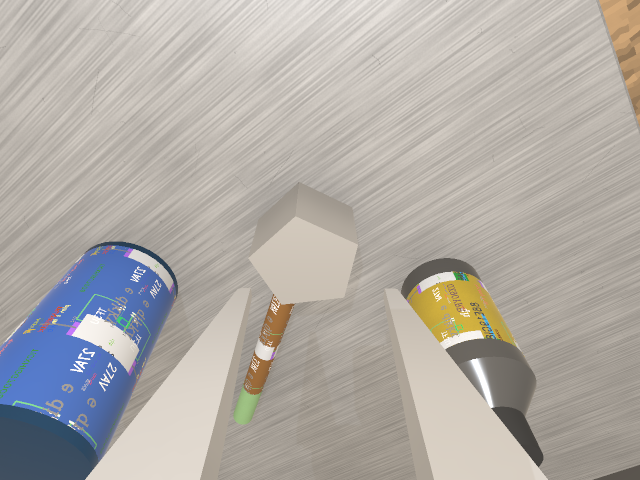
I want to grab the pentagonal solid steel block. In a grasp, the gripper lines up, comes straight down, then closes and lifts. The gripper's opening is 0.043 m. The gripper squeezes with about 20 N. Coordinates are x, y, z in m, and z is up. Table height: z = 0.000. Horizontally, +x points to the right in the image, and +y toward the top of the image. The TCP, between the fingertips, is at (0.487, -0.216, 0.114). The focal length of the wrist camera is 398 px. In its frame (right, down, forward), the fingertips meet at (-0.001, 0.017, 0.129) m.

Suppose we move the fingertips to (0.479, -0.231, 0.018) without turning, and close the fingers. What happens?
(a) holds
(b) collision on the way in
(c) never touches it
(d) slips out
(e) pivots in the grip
d

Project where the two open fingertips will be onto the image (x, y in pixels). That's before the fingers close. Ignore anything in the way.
(265, 202) and (344, 202)

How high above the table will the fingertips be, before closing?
0.018 m

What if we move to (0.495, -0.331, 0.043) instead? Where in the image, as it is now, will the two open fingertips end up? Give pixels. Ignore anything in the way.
(296, 362) and (365, 362)

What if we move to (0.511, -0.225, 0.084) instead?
(324, 261) and (432, 262)
